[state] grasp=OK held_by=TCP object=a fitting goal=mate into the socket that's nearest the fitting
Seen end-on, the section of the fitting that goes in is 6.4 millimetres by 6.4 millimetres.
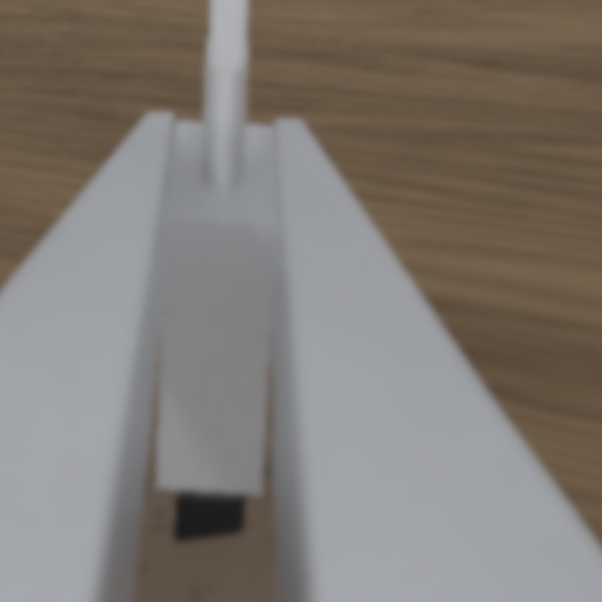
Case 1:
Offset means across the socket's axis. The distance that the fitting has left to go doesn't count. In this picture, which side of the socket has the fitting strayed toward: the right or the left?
It has strayed toward the right.

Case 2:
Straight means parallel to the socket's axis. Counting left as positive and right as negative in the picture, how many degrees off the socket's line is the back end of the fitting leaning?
-14°

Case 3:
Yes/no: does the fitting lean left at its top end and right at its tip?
no

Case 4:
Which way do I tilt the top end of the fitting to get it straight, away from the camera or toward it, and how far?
Away from the camera, 3 degrees

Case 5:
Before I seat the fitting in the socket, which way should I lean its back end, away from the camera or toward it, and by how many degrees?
Away from the camera, by 3 degrees.

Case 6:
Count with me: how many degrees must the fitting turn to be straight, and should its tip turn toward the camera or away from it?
3 degrees, toward the camera.

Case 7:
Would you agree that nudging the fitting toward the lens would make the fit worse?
No

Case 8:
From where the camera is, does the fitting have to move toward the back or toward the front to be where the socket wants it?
front

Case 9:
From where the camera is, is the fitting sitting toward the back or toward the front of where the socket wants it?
back
